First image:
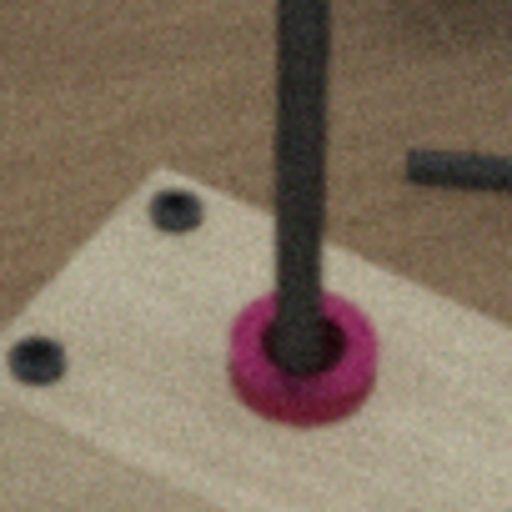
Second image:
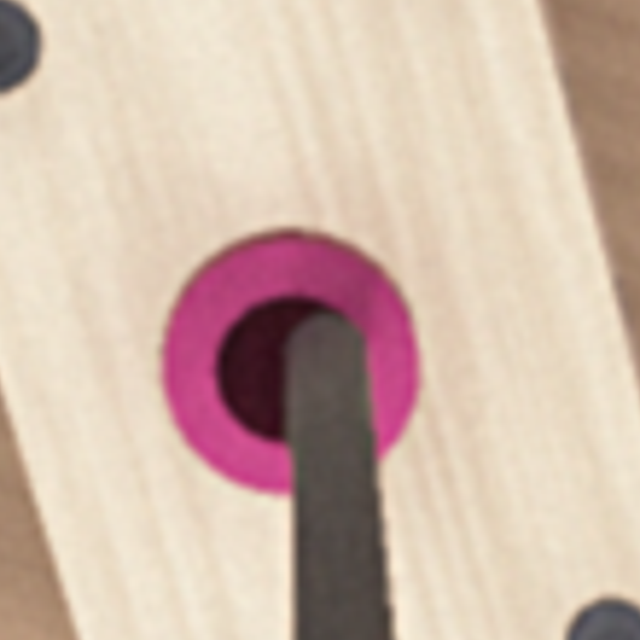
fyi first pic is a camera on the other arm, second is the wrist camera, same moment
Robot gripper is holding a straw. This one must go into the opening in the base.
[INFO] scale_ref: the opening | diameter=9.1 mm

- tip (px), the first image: (297, 351)
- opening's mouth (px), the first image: (303, 342)
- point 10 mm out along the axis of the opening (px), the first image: (307, 273)
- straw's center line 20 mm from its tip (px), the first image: (300, 199)
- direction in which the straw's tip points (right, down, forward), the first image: [-0.10, 0.60, 0.79]
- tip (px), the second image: (328, 354)
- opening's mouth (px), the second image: (291, 370)
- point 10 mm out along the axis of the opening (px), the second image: (294, 409)
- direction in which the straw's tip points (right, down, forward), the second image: [-0.02, -0.30, 0.95]
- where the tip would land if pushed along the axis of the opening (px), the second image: (327, 349)
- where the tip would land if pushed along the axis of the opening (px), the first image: (297, 359)

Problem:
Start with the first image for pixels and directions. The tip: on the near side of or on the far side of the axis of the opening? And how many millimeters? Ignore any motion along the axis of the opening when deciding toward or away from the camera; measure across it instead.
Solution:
2.4 mm to the near side

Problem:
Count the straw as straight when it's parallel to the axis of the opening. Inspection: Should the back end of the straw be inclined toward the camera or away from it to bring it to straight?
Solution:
The back end should be inclined 2° toward the camera.

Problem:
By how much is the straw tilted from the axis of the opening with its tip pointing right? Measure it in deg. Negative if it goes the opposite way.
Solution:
+1

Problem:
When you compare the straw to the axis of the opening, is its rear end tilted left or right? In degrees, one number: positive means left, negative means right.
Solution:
+1
